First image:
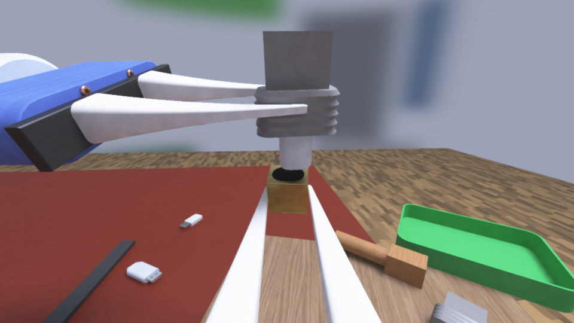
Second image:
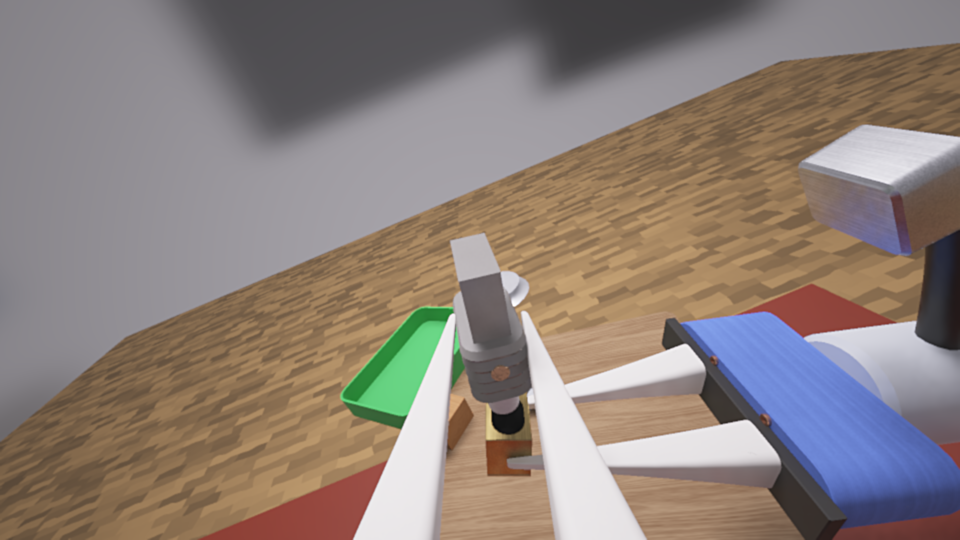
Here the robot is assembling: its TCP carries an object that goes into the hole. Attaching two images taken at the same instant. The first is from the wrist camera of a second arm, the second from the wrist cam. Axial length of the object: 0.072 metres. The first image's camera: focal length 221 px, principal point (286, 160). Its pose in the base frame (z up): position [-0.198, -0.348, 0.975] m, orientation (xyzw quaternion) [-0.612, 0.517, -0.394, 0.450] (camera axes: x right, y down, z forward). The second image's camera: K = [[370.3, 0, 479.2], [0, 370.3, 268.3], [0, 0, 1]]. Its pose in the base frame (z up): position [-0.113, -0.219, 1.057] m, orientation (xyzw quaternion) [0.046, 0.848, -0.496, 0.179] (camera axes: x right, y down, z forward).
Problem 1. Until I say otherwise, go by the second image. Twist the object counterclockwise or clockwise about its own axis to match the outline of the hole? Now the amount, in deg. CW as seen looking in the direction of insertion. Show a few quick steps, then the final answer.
Across its tip, its midline runs from (488, 400) to (516, 393)
Matched to the hole, that would run from (487, 398) to (517, 395)
So it's rolled about 10° counterclockwise
Answer: 10° clockwise

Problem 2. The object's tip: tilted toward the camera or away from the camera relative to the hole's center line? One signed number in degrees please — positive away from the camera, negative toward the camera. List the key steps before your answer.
If it were straight, the object would be seen about 41° from end-on
It's seen about 42° from end-on
Its tail end leans 42 - 41 = 1° away from the camera, so its tip points toward the camera
Answer: -1

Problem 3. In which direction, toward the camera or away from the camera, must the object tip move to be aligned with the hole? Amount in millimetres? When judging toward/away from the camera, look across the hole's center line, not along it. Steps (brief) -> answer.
The second image: tip at (502, 396), hole at (507, 414)
The first image: tip at (295, 164), hole at (288, 173)
Let g be the gap along the axis, d the offset away from the second image's camera, and s the offset to the right in the second image
s ≈ -2.2 mm
In the second image it looks 7.3 mm out along the axis: 0.62 g + 0.78 d + 0.01 s = 7.3
In the first image it looks 5.6 mm out along the axis: 0.79 g - 0.07 d - 0.61 s = 5.6
Solving: g = 5.8 mm, d = 4.8 mm
Answer: 4.8 mm toward

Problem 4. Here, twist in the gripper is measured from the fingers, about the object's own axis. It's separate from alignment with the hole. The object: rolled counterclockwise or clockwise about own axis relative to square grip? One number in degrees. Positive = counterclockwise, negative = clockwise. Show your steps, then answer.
Across its tip, its midline runs from (488, 400) to (516, 393)
Square in the fingers, that would run from (487, 398) to (517, 394)
So it's rolled about 9° counterclockwise
Answer: 9
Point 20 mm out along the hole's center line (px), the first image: (287, 147)
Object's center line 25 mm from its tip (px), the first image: (295, 126)
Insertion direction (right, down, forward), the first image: [0.03, 0.82, 0.56]
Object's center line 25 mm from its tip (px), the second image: (493, 354)
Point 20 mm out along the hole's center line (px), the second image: (507, 382)
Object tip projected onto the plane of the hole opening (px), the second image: (502, 405)
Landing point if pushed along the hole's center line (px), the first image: (295, 172)

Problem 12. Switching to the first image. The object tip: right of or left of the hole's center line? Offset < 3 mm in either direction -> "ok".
Right
